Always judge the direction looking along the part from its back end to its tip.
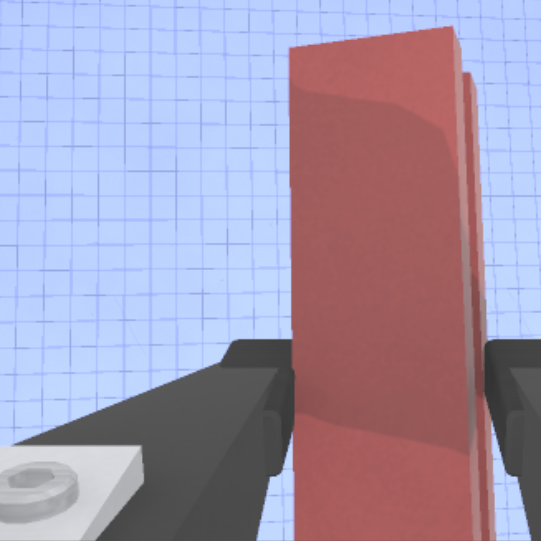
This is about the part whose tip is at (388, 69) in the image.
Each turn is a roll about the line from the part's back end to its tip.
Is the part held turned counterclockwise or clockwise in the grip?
Counterclockwise

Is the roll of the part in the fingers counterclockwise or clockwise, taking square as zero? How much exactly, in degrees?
13° counterclockwise
